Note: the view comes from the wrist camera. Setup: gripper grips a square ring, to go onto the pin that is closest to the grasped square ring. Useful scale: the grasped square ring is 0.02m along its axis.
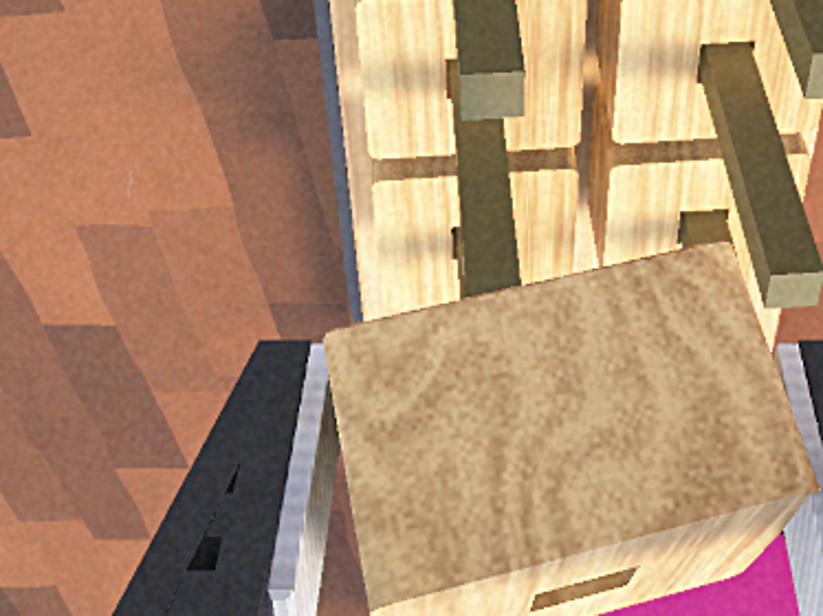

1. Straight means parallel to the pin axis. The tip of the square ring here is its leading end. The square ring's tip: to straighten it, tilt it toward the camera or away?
Away, by 17°.

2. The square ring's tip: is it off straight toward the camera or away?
Toward, by 17°.

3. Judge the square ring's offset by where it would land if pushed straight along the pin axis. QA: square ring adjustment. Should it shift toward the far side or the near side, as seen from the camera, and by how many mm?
Far side, 2.7 mm

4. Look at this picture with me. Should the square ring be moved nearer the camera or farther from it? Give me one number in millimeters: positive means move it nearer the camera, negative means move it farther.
-2.7 mm

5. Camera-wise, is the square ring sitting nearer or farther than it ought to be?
nearer

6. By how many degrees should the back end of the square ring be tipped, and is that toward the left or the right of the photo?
8°, toward the left.
